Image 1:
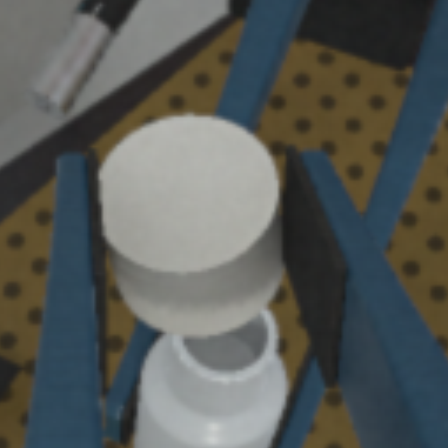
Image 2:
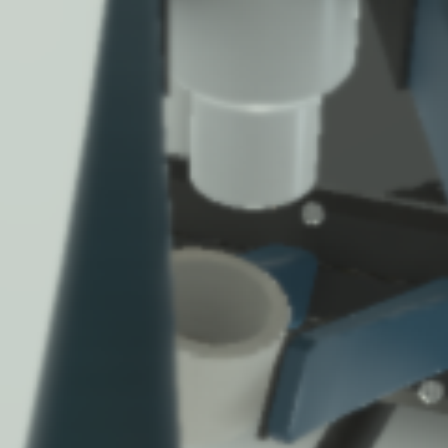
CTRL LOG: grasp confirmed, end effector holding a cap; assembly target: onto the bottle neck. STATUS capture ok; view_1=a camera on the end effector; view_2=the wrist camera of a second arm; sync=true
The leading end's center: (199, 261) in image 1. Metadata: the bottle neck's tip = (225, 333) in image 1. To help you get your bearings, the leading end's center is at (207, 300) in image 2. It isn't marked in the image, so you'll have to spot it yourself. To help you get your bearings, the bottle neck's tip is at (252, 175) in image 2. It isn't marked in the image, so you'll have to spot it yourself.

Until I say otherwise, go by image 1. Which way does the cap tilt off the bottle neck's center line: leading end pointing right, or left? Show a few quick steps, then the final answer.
Leading end at (199, 261)
10 mm back along its center line: (191, 220)
If it were straight, that would be at (206, 219)
The difference has a component of 14.4 px left
At about 8.44 px/mm, that's 14.4 / 8.44 = 1.7 mm
Its back end leans asin(1.7 / 10) = 10° that way, so its leading end points right
Final answer: right
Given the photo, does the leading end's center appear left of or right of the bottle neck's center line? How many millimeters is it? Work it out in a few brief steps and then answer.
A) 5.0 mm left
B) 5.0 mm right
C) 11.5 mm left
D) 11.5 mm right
Leading end at (199, 261), bottle neck at (225, 333)
Gap along the axis ≈ 20.9 mm
Pushed straight on, it lands at (187, 336)
Its miss has a component of 36.3 px left
Scale that way ≈ 7.23 px/mm
Offset = 36.3 / 7.23 = 5.0 mm
Final answer: A
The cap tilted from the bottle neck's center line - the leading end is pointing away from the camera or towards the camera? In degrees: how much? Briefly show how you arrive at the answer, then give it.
Leading end at (199, 261)
10 mm back along its center line: (191, 220)
If it were straight, that would be at (206, 219)
The difference has a component of 3.1 px towards the camera
At about 7.14 px/mm, that's 3.1 / 7.14 = 0.4 mm
Its back end leans asin(0.4 / 10) = 2° that way, so its leading end points away from the camera
Final answer: 2° away
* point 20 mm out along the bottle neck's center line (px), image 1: (240, 261)
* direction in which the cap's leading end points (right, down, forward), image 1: [0.14, 0.64, 0.76]
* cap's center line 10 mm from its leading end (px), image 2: (193, 354)
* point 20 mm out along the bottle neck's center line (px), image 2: (246, 306)
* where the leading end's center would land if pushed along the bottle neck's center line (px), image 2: (212, 165)
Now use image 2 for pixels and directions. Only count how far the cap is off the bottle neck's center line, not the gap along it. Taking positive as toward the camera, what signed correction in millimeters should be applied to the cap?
+2.1 mm
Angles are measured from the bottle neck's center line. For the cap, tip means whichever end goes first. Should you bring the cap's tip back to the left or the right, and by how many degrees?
The left, 10°
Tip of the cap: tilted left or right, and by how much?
Right by 10°
